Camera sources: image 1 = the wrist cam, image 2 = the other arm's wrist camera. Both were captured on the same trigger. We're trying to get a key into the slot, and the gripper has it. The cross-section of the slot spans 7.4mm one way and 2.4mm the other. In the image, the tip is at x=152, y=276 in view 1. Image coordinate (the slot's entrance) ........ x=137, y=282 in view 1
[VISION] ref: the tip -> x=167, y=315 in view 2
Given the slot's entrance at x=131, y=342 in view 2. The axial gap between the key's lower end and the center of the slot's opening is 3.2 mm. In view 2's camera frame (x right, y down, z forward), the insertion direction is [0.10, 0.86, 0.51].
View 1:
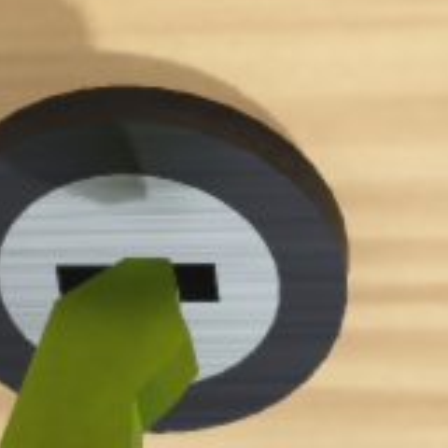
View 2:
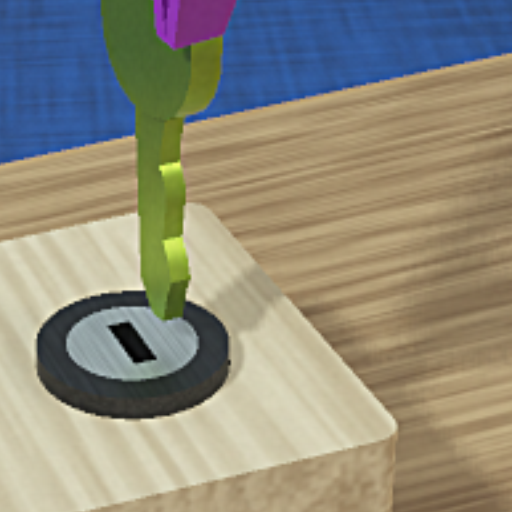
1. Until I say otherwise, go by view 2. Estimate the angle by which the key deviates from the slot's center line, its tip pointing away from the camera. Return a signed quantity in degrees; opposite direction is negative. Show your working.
If it were straight, the key would be seen about 57° from end-on
It's seen about 66° from end-on
Its back end leans 66 - 57 = 9° further from the camera, so its tip points nearer to the camera
=> -9
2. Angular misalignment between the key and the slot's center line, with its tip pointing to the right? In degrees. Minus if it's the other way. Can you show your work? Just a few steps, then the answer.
Tip at x=167, y=315
20 mm back along its center line: x=161, y=123
If it were straight, that would be at x=165, y=136
The difference has a component of 3.5 px to the left
At about 10.73 px/mm, that's 3.5 / 10.73 = 0.3 mm
Its back end leans asin(0.3 / 20) = 1° that way, so its tip points to the right
=> 1
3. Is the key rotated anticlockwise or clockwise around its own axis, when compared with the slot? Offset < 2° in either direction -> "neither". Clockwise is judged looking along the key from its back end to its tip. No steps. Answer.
anticlockwise
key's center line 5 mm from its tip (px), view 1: x=125, y=352
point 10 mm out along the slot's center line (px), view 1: x=119, y=444
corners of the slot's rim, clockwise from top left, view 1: x=55, y=263, x=215, y=262, x=220, y=301, x=61, y=303
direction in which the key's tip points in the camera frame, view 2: [0.10, 0.93, 0.36]
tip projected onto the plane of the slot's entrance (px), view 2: x=167, y=342
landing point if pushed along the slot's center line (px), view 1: x=157, y=228
